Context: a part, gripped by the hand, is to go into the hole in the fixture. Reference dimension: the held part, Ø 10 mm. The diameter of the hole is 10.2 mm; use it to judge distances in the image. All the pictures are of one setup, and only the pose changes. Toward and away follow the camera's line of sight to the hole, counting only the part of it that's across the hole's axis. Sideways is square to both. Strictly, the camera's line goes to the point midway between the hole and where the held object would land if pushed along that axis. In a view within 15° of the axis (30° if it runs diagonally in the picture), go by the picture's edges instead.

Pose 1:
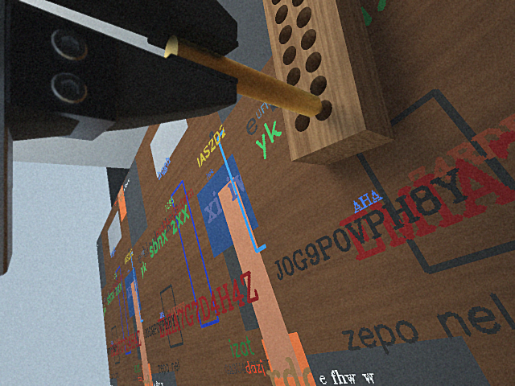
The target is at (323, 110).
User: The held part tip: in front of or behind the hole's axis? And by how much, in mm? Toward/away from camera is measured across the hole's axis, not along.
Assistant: 0 mm
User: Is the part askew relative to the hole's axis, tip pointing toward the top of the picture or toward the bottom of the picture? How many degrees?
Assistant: 0 deg
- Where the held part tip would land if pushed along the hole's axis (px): (323, 110)
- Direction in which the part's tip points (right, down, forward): [0.75, 0.00, 0.66]

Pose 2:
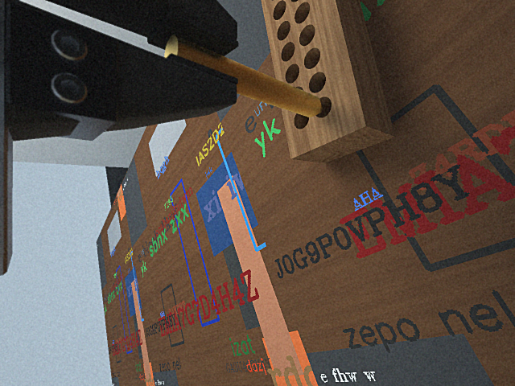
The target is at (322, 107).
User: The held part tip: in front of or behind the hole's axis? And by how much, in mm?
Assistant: 0 mm
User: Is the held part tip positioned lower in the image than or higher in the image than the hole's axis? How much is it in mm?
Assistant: Lower, 1 mm
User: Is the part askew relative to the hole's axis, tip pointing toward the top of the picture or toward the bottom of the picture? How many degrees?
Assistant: Down, 1 deg
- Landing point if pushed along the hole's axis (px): (320, 110)
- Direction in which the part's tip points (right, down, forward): [0.75, 0.00, 0.67]

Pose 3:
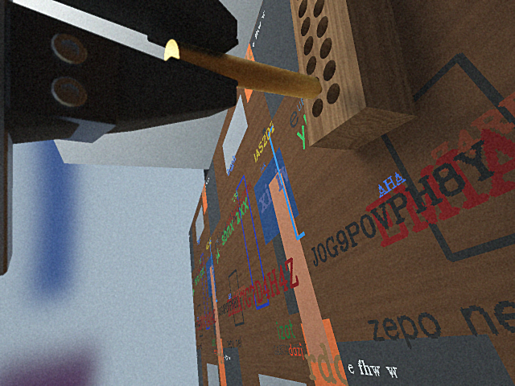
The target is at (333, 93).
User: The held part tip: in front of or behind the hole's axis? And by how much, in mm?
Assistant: In front, 1 mm
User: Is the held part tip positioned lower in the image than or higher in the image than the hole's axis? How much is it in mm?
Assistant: Higher, 1 mm
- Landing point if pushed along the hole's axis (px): (334, 93)
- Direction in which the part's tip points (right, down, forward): [0.74, -0.14, 0.66]

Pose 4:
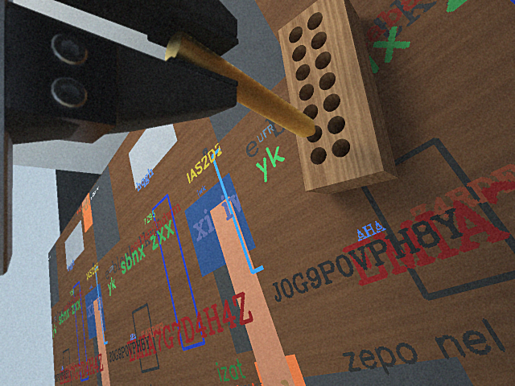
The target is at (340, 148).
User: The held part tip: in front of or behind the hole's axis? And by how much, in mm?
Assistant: Behind, 8 mm
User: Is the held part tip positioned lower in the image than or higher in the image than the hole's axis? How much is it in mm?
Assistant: Higher, 1 mm
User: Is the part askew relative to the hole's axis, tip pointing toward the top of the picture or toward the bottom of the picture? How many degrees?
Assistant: Down, 3 deg
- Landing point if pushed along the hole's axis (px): (329, 140)
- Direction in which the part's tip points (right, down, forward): [0.69, 0.16, 0.70]

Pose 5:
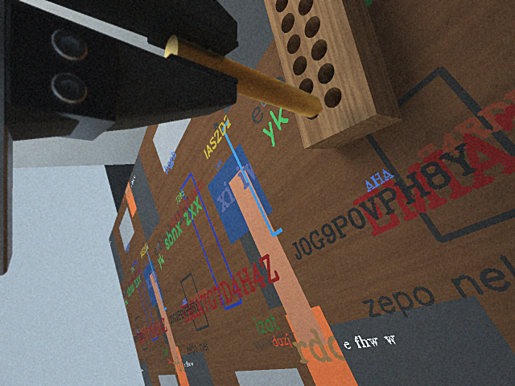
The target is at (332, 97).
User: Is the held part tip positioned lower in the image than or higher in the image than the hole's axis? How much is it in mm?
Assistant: Lower, 7 mm
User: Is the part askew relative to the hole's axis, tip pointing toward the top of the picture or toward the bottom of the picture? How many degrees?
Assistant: Down, 6 deg
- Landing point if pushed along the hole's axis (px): (332, 111)
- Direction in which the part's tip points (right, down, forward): [0.75, 0.00, 0.67]

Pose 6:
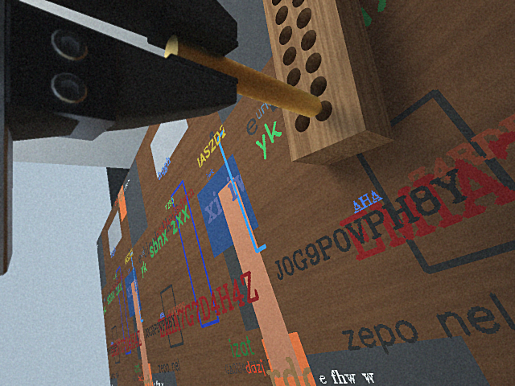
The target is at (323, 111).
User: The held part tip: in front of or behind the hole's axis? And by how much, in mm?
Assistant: 0 mm
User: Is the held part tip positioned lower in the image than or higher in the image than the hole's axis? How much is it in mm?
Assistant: 0 mm
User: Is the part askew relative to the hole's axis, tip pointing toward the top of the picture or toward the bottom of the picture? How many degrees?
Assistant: 0 deg
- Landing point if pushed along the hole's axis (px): (323, 111)
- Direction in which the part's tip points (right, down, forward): [0.75, 0.00, 0.67]

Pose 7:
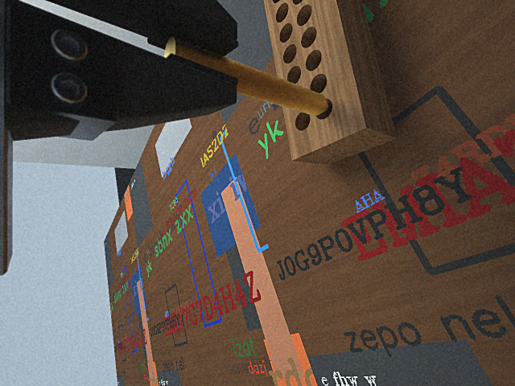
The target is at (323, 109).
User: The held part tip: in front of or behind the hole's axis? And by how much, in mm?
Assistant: In front, 2 mm
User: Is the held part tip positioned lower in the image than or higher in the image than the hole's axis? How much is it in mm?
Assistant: Higher, 1 mm
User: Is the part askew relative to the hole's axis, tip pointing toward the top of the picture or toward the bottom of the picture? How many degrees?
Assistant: Up, 1 deg
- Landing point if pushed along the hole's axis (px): (327, 108)
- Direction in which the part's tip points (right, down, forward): [0.78, 0.00, 0.62]

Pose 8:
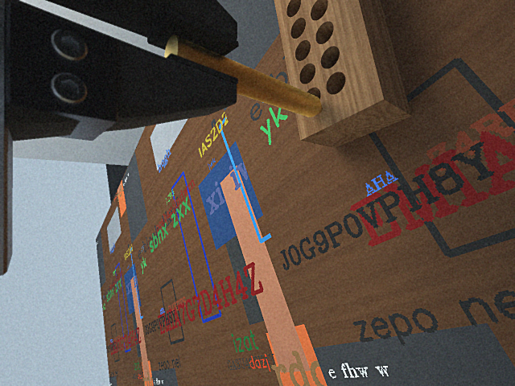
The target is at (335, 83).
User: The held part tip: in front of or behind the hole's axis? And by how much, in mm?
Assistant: Behind, 2 mm
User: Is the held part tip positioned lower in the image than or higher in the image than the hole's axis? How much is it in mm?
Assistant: Lower, 13 mm
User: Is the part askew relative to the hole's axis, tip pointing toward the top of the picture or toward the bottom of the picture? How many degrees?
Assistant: 0 deg
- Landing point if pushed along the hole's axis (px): (319, 109)
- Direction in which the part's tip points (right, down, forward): [0.75, 0.00, 0.67]
